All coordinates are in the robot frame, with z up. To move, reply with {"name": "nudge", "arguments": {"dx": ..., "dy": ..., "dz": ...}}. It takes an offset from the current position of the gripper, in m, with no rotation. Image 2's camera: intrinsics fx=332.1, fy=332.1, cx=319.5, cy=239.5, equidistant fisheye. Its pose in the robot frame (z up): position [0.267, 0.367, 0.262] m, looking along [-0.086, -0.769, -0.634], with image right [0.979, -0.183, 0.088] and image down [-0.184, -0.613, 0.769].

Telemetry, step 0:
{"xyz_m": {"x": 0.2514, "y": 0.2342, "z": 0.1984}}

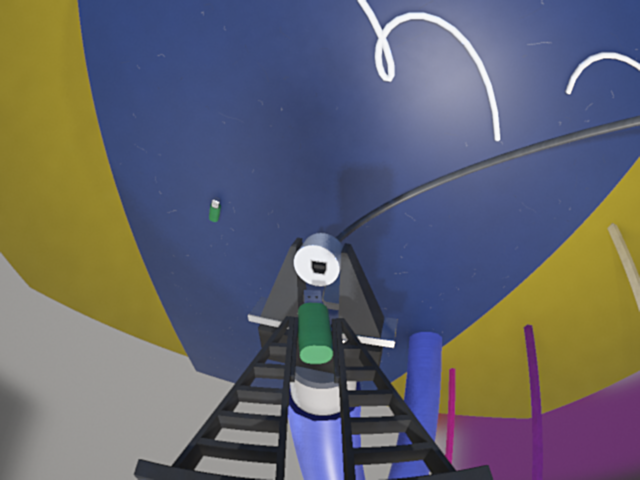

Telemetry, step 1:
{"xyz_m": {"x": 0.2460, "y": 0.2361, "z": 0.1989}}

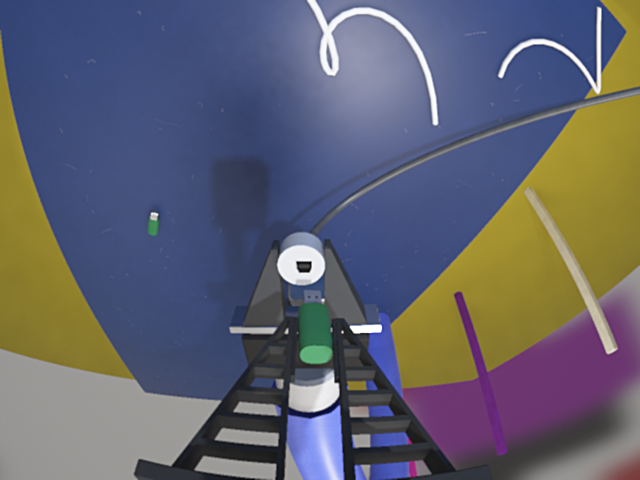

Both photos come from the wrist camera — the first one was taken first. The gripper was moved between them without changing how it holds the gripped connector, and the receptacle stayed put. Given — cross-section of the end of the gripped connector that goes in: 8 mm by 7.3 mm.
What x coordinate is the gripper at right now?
0.2460 m

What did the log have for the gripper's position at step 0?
{"x": 0.2514, "y": 0.2342, "z": 0.1984}

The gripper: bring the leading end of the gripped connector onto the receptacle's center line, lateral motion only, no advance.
{"name": "nudge", "arguments": {"dx": -0.0048, "dy": -0.0006, "dz": 0.0002}}

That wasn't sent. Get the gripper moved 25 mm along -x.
{"name": "nudge", "arguments": {"dx": -0.0250, "dy": 0.0000, "dz": 0.0000}}
